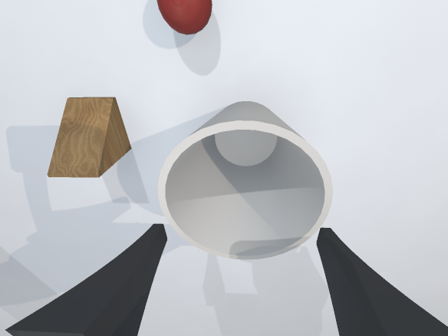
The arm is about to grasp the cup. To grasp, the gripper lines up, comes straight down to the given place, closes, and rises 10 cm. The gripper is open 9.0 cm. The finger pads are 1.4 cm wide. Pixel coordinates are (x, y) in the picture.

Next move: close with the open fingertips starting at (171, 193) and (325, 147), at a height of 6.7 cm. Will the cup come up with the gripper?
Yes.
